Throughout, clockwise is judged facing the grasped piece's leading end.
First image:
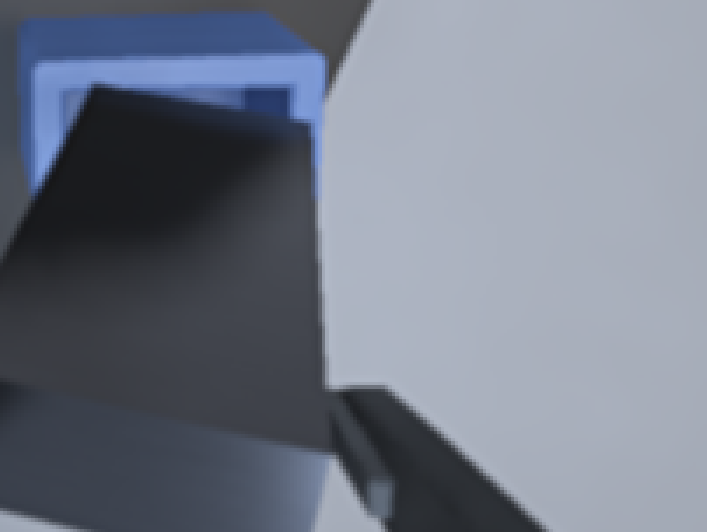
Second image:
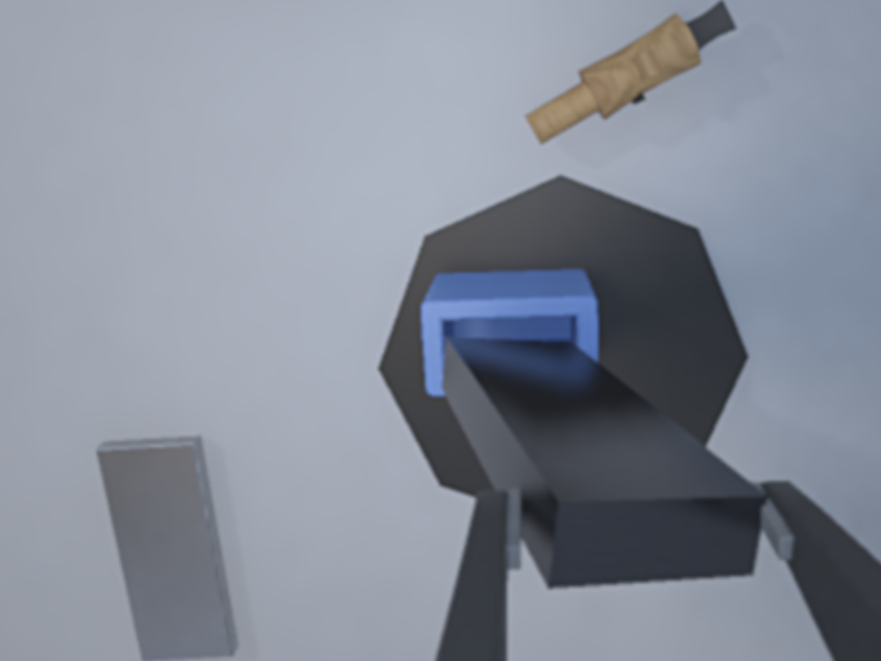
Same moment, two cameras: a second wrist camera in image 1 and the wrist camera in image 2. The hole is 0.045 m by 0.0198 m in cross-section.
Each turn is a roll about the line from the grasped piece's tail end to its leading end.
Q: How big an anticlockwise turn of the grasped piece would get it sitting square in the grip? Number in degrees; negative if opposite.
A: -8.1
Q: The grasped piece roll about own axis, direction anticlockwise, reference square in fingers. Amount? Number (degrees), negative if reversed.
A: +8.1
